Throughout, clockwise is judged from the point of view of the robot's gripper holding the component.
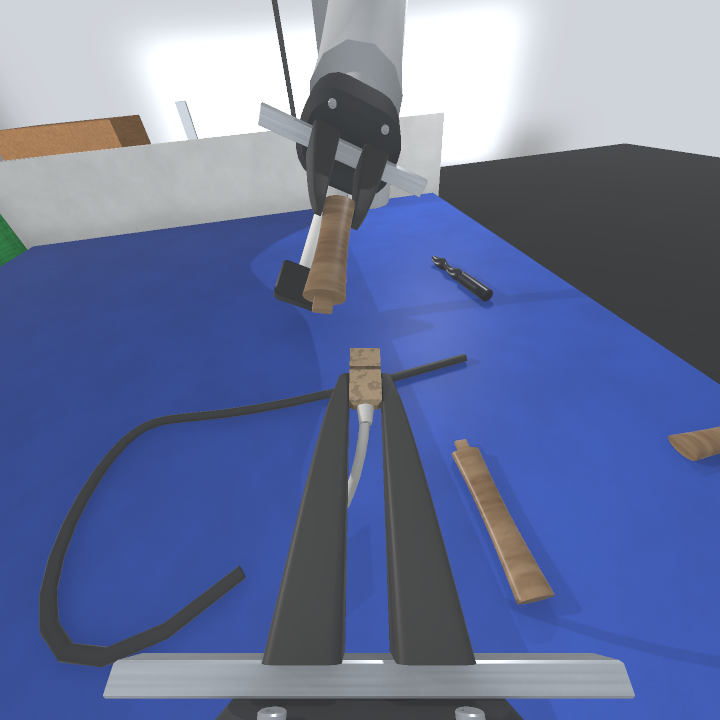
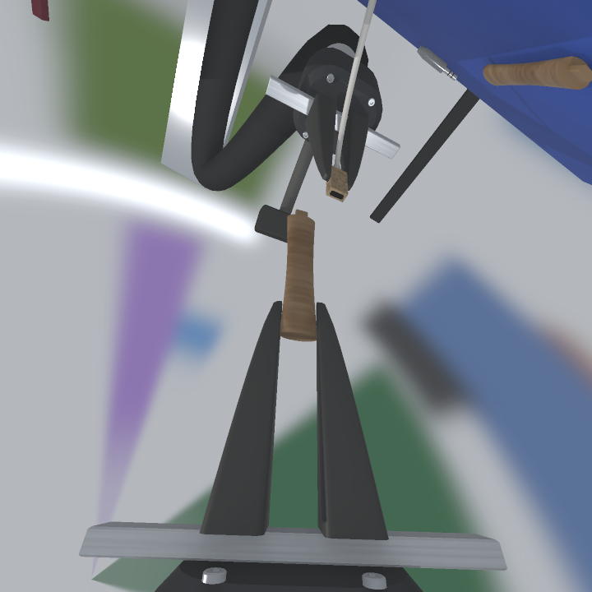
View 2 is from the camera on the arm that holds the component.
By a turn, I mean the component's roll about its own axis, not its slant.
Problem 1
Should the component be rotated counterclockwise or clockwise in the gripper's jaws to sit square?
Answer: counterclockwise

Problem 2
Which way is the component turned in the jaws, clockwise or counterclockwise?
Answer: clockwise

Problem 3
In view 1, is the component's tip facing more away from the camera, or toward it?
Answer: toward
